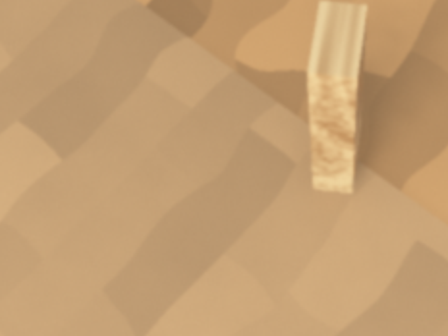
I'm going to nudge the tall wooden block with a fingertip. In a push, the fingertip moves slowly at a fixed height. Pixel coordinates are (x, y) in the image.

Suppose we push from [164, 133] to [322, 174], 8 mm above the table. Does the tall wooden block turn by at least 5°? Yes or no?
Yes
